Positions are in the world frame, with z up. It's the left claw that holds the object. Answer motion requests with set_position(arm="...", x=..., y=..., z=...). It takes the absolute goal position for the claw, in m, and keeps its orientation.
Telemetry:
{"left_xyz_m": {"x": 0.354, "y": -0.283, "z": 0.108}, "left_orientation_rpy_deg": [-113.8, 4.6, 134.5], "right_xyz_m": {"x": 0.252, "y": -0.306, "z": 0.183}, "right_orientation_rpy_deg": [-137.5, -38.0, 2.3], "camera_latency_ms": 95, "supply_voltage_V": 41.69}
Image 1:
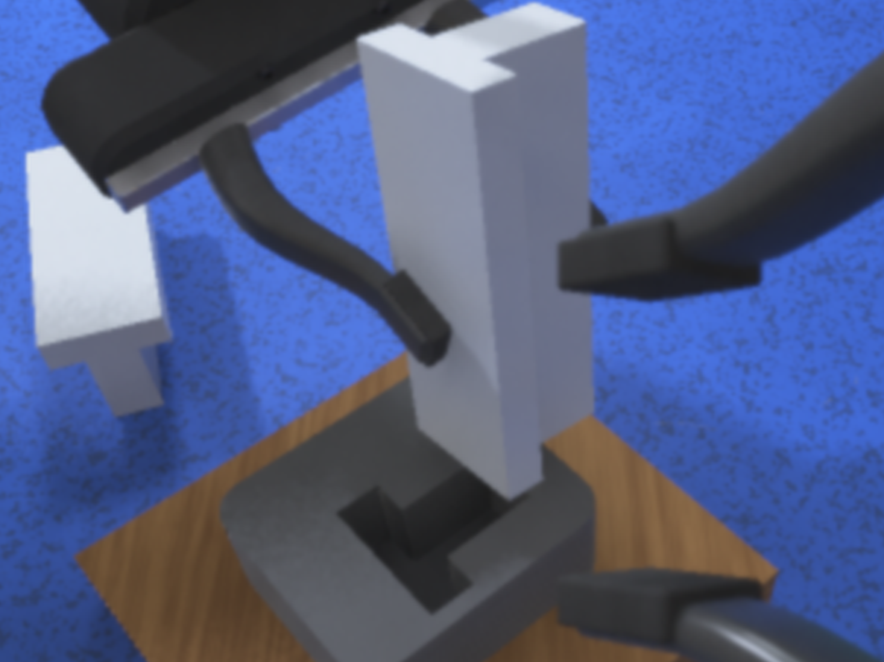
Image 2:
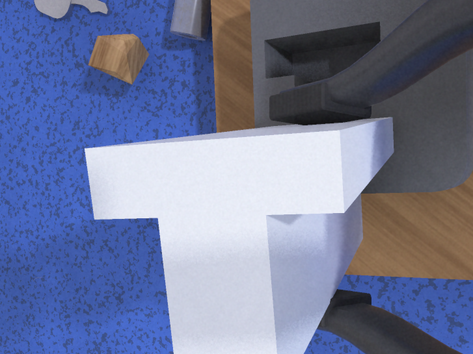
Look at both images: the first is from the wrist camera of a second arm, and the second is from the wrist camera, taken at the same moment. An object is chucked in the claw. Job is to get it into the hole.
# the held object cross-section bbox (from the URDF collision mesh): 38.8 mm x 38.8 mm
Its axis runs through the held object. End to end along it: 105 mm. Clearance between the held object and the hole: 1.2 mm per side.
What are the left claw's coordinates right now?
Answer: {"x": 0.354, "y": -0.283, "z": 0.108}
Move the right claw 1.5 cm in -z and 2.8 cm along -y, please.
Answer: set_position(arm="right", x=0.252, y=-0.334, z=0.168)
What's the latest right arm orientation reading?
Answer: [-137.5, -38.0, 2.3]
